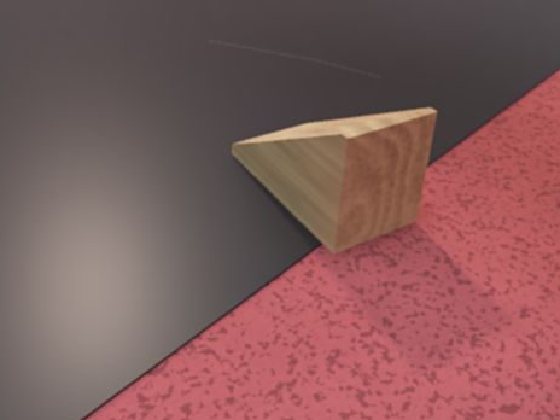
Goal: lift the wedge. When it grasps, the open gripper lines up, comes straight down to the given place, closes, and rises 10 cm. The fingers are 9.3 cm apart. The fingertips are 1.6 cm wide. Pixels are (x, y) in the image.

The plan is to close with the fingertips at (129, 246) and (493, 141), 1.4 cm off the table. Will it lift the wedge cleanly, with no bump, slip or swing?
Yes
